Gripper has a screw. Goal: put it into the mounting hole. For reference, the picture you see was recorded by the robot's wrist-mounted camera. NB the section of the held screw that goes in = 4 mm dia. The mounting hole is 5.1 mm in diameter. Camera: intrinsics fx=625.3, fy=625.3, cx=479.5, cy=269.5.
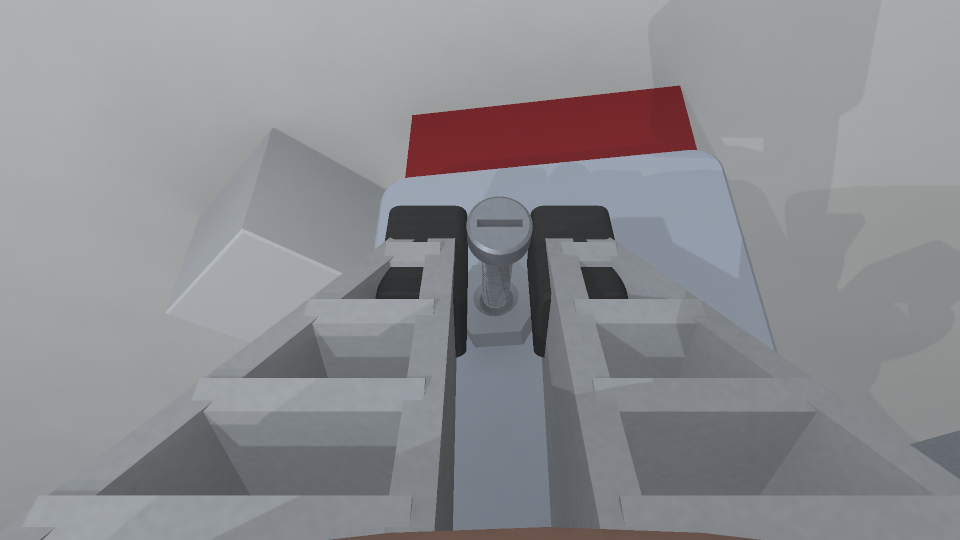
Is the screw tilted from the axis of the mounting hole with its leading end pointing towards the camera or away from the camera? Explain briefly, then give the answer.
Leading end at (495, 296)
20 mm back along its center line: (499, 232)
If it were straight, that would be at (473, 207)
The difference has a component of 27.3 px towards the camera
At about 6.42 px/mm, that's 27.3 / 6.42 = 4.3 mm
Its tail end leans asin(4.3 / 20) = 12° that way, so its leading end points away from the camera
=> away
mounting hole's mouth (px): (495, 296)
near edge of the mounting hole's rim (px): (499, 310)
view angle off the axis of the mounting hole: 34 deg
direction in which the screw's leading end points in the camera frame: [0.00, 0.41, 0.91]
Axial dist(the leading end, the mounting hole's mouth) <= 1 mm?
yes
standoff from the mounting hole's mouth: 0.6 mm
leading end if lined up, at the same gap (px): (495, 294)
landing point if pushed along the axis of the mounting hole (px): (495, 298)
